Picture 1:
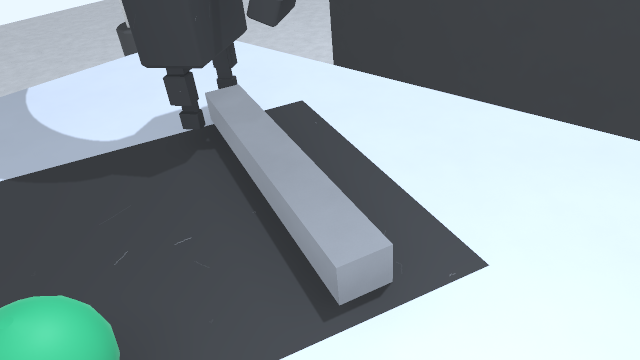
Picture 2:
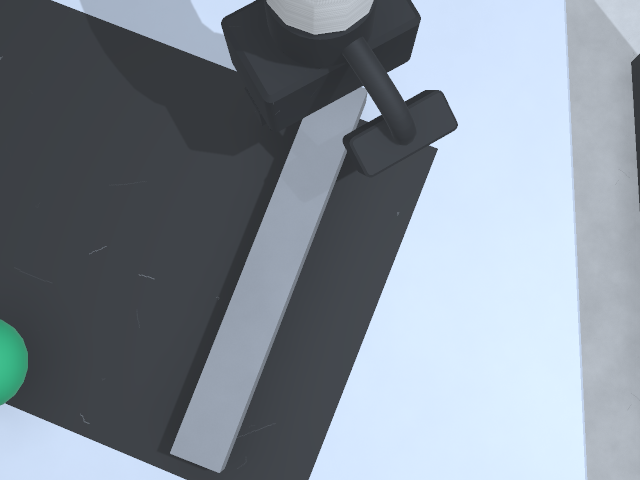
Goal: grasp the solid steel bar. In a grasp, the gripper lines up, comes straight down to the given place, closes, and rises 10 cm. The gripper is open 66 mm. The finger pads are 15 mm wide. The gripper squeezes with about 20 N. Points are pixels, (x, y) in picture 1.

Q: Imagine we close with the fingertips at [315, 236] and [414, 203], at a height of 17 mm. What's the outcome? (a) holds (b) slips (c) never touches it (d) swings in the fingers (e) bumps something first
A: e
